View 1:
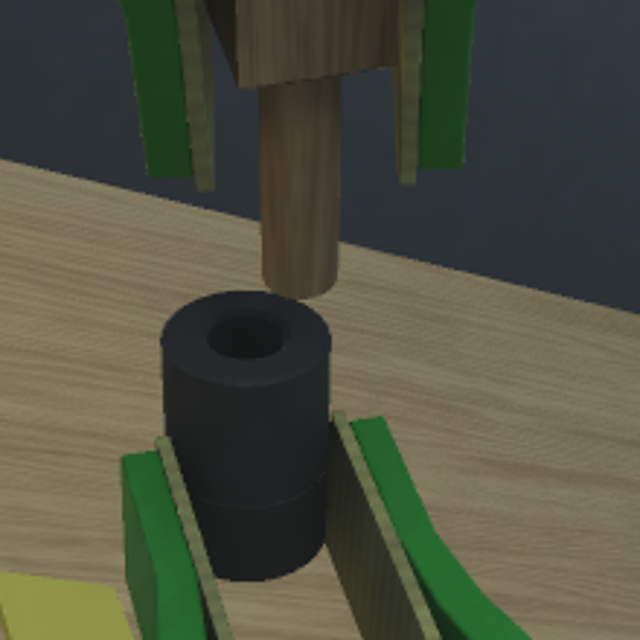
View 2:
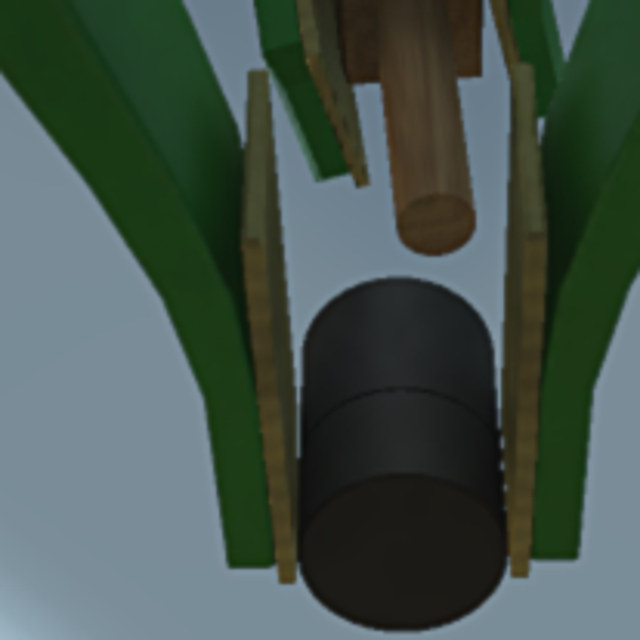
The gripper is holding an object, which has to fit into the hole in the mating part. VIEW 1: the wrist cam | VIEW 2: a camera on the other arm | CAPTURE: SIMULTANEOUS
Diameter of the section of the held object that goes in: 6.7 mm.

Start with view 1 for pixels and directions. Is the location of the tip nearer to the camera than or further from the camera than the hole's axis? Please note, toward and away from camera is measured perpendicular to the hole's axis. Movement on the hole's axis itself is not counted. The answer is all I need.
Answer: Nearer

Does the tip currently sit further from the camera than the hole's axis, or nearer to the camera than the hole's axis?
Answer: Nearer
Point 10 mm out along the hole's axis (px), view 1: (245, 239)
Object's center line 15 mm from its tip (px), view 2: (421, 99)
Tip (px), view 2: (436, 225)
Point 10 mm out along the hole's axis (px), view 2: (396, 284)
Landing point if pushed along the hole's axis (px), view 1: (298, 363)

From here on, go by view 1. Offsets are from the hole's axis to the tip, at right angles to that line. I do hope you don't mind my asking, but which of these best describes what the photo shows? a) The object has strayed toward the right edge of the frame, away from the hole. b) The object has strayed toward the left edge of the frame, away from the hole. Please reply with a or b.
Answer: a
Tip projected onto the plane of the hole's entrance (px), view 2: (439, 294)

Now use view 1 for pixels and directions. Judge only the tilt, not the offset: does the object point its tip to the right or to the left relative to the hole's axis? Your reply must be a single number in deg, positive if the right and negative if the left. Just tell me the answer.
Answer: 1

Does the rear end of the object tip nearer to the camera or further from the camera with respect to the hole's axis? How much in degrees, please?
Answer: 10 degrees nearer

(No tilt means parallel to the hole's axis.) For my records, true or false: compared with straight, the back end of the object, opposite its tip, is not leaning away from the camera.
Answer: True
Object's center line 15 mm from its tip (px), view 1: (299, 134)
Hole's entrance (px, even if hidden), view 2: (397, 357)
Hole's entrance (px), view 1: (246, 333)
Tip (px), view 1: (300, 273)
